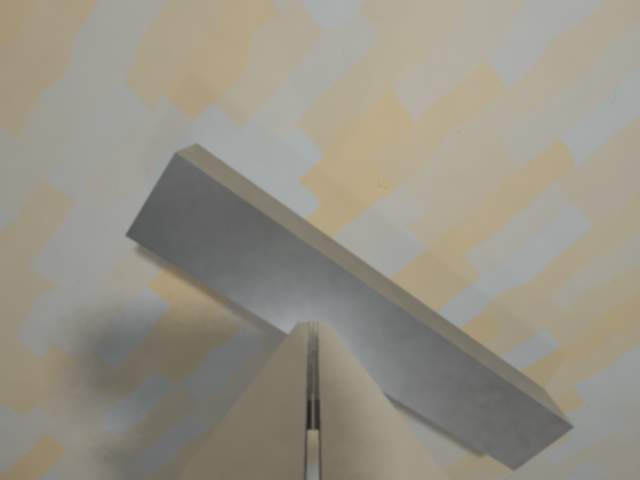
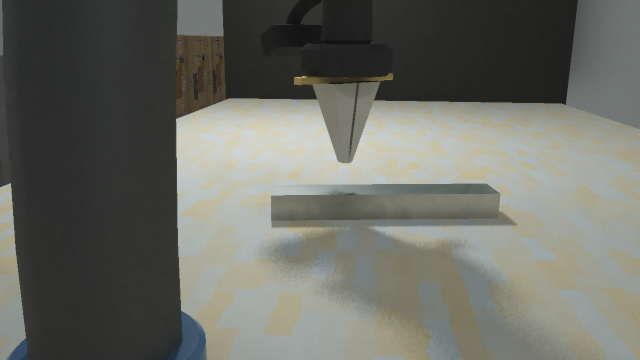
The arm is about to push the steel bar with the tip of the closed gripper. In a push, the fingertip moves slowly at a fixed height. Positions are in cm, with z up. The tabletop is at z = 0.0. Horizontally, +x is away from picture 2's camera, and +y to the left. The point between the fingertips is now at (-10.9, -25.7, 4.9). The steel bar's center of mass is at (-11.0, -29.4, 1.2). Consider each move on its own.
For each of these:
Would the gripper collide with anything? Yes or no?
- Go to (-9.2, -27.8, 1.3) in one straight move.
Yes
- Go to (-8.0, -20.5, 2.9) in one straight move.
No
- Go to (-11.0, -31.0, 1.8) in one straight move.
Yes
